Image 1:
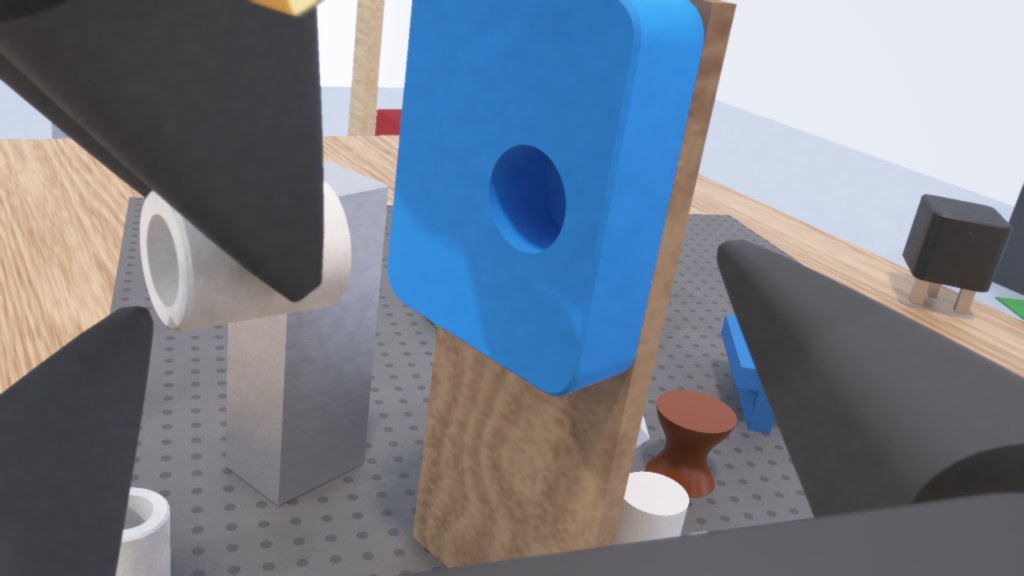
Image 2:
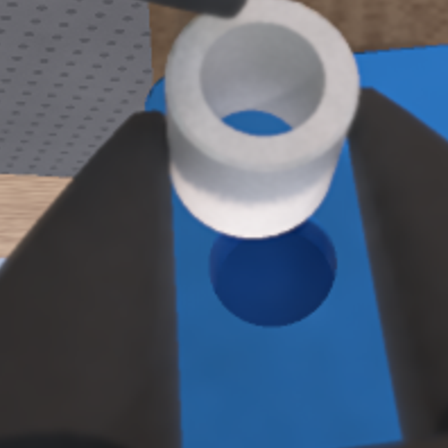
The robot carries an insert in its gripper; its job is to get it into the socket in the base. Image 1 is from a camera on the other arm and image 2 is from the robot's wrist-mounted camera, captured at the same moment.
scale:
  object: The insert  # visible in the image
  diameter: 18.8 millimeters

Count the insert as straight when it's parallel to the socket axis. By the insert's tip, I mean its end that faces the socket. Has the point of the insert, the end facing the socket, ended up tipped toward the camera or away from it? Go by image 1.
Toward the camera

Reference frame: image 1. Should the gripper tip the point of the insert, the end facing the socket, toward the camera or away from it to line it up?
Away from it

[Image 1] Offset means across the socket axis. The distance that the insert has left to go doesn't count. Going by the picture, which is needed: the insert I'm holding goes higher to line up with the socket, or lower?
higher

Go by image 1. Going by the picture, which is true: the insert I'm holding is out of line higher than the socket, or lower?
lower

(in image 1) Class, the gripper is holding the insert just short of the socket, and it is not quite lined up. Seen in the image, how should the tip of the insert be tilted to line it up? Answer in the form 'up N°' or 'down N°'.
up 2.6°
